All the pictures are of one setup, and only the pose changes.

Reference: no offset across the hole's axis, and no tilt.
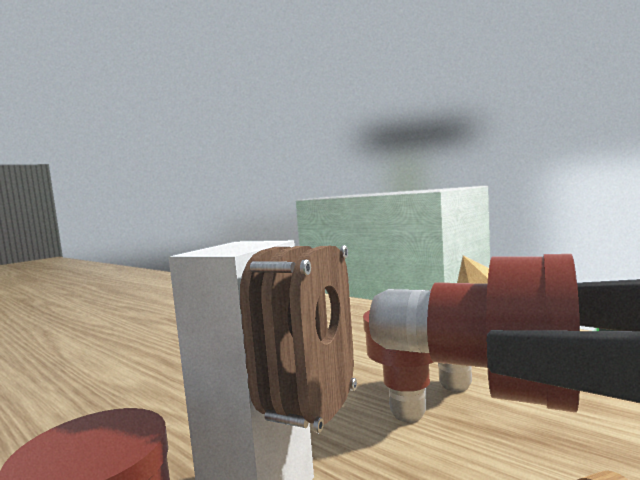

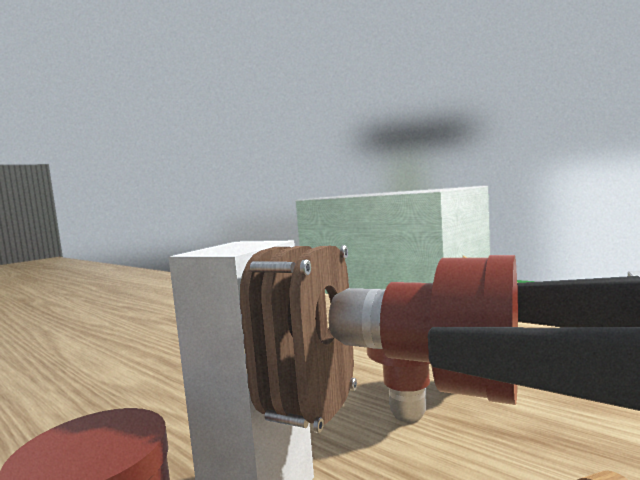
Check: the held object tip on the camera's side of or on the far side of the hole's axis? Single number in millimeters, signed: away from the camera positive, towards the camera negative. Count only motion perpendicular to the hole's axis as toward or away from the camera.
0
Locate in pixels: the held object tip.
(337, 315)
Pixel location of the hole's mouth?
(328, 314)
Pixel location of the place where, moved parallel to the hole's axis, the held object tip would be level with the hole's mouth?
(328, 315)
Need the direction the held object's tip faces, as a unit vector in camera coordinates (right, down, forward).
[-0.90, 0.01, 0.44]

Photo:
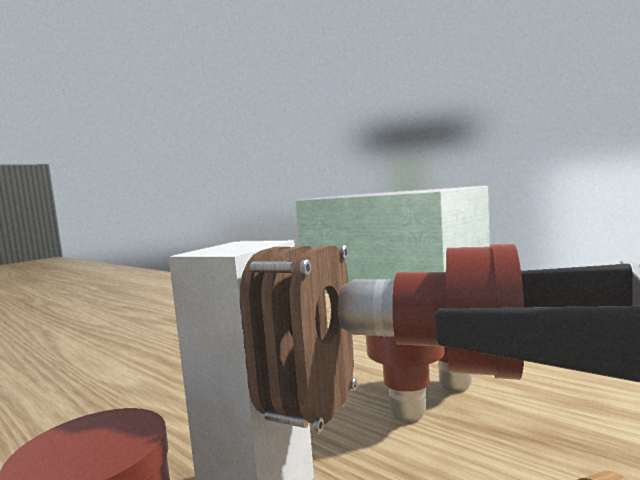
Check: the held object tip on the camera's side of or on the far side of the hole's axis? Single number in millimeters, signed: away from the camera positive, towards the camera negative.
+6
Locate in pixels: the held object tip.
(343, 306)
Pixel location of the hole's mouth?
(328, 314)
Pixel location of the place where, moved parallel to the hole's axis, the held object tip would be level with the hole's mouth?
(334, 306)
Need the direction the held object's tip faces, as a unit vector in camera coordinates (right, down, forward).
[-0.95, 0.03, 0.31]

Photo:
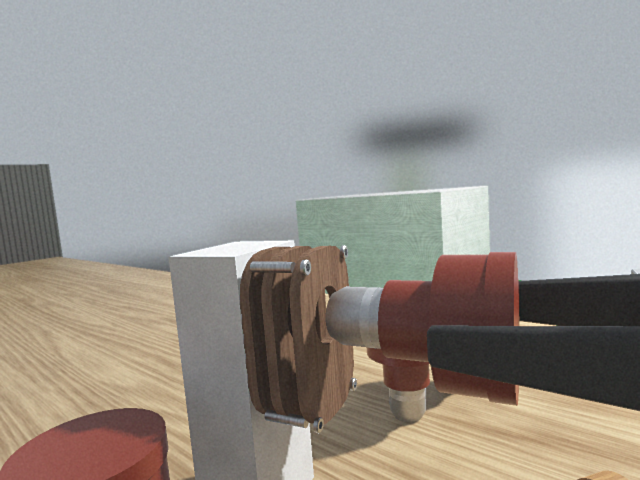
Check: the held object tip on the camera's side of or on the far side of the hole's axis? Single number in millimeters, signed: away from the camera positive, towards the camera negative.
-4
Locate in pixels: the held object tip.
(335, 314)
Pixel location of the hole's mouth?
(328, 314)
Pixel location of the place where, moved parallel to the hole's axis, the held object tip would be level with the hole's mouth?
(324, 314)
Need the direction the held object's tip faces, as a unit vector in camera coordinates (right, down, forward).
[-0.90, 0.01, 0.44]

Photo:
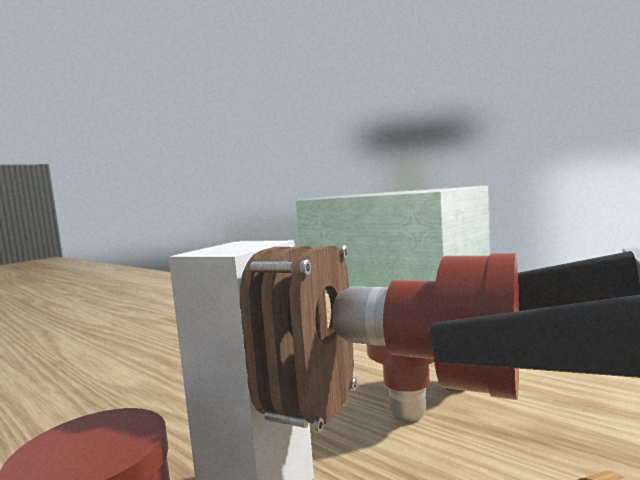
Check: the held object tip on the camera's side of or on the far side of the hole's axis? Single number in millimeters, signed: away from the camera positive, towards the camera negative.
+3
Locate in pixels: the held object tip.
(341, 313)
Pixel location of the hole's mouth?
(328, 314)
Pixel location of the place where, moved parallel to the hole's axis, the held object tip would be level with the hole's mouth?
(331, 312)
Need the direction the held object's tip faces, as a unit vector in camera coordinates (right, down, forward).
[-0.90, 0.01, 0.44]

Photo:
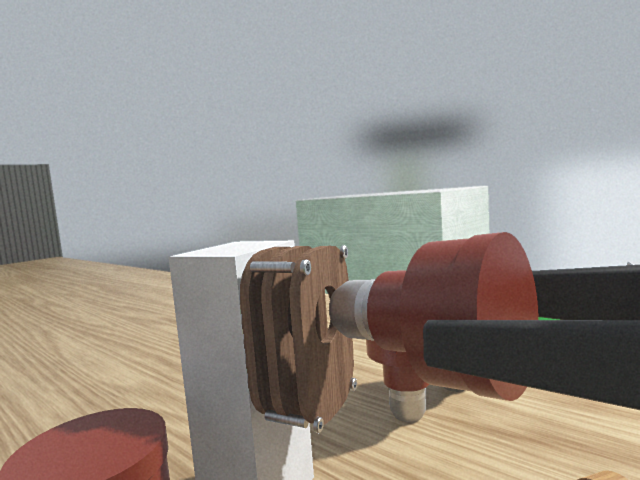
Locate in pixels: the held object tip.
(343, 308)
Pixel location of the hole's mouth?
(328, 314)
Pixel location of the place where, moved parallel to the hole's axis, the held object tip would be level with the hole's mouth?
(328, 307)
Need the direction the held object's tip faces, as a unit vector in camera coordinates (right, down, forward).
[-0.73, 0.08, 0.68]
